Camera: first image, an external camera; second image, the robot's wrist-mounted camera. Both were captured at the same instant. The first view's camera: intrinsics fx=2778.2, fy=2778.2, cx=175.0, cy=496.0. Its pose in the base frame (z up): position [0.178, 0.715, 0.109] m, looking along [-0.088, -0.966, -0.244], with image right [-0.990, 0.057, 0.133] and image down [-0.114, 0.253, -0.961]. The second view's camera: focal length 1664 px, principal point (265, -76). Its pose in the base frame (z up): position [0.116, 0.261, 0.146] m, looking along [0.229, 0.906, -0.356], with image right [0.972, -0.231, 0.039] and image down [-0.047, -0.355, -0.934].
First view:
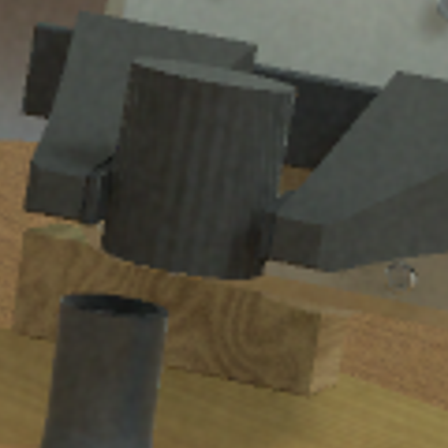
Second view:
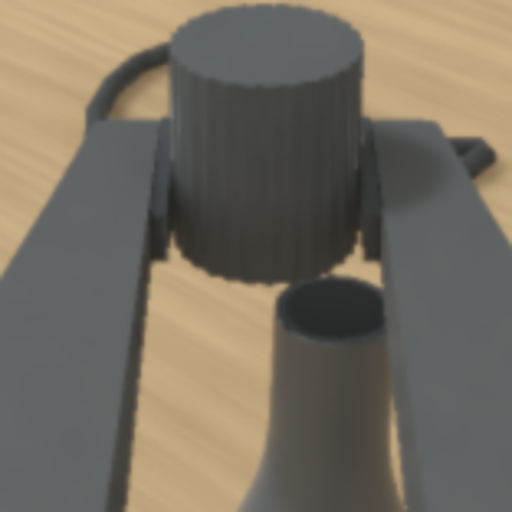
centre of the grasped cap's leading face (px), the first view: (181, 260)
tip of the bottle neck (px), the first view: (115, 304)
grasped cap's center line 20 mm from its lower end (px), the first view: (211, 87)
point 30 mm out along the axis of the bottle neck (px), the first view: (149, 46)
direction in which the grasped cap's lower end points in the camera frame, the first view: [-0.17, 0.96, 0.24]
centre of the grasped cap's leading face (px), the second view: (266, 233)
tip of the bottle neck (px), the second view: (336, 308)
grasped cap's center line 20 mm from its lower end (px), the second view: (266, 56)
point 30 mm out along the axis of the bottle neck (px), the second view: (353, 39)
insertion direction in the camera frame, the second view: [-0.04, 0.93, 0.36]
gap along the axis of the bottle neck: 6.8 mm
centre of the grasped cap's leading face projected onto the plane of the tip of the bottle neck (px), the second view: (263, 290)
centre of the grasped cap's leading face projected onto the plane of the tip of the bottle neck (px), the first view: (173, 318)
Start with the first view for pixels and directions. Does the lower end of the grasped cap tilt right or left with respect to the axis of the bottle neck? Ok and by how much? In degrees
left, 2 degrees
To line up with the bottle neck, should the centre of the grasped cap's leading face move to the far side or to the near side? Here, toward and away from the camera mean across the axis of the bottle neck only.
far side
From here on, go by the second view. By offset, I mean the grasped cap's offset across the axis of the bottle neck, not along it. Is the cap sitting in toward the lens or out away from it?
out
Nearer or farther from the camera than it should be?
farther
